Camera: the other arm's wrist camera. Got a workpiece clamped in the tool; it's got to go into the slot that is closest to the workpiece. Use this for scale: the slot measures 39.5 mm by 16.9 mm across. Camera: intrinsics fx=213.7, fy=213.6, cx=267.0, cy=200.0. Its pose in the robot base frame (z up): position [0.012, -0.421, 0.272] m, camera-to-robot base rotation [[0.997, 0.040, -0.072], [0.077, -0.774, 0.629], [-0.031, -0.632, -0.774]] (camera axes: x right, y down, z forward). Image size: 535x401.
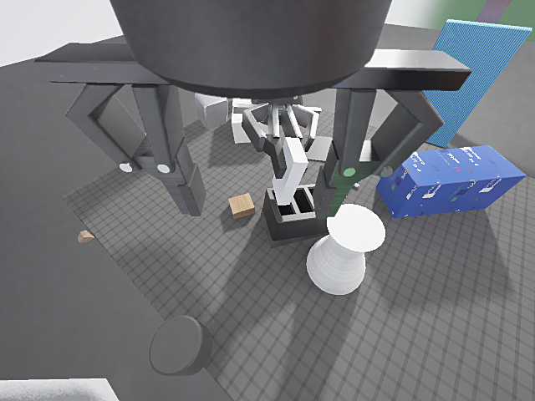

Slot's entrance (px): (283, 201)
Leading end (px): (280, 192)
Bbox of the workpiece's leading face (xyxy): [272, 181, 289, 205]
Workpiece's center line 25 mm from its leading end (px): (285, 179)
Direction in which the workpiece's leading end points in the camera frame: [-0.19, 0.60, 0.78]
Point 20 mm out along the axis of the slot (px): (286, 191)
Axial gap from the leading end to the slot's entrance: 12 mm
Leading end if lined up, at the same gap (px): (285, 195)
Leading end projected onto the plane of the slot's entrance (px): (278, 199)
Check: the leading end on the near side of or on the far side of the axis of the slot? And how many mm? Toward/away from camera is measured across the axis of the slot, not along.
Far side, 2 mm
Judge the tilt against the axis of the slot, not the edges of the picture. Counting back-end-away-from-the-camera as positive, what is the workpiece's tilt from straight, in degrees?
-3 degrees
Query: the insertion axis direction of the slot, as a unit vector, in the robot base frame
[-0.16, -0.05, -0.99]
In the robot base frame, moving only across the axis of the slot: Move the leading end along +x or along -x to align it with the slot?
+x
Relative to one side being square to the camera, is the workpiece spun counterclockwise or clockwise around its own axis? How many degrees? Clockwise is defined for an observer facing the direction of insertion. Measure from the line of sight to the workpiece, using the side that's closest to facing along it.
Counterclockwise, 27°
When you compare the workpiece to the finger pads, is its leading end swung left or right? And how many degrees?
Left, 2°
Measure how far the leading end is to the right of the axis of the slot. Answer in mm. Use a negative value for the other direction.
-6
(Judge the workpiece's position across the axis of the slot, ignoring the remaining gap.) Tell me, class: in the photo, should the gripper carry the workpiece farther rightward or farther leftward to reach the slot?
It should carry it farther rightward.
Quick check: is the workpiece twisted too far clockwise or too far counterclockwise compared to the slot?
clockwise
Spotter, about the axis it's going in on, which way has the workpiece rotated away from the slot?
Clockwise
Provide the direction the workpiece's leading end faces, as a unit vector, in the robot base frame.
[-0.22, 0.01, -0.98]
